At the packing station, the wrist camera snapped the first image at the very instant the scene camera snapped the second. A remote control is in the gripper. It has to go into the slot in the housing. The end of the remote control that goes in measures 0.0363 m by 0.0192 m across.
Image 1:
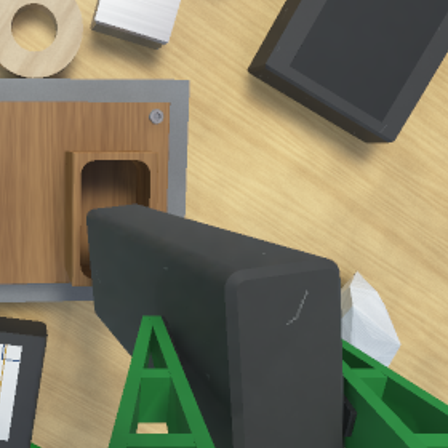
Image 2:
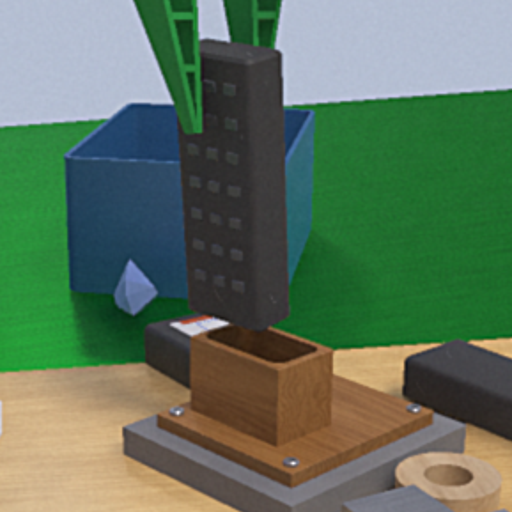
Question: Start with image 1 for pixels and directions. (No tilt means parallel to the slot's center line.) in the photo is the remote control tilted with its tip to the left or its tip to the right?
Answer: left

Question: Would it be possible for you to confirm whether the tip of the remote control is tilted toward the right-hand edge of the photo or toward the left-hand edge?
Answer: It is tilted toward the left-hand edge.

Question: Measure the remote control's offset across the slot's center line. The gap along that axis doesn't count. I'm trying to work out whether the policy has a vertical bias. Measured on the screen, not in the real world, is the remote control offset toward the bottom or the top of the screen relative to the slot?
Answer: Bottom

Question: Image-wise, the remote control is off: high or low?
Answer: Low

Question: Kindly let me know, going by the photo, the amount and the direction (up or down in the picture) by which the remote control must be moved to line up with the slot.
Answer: Up, 12 mm

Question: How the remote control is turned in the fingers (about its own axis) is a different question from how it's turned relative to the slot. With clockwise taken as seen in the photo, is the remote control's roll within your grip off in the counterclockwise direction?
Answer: Yes

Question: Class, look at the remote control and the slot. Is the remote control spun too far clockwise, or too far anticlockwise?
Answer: anticlockwise
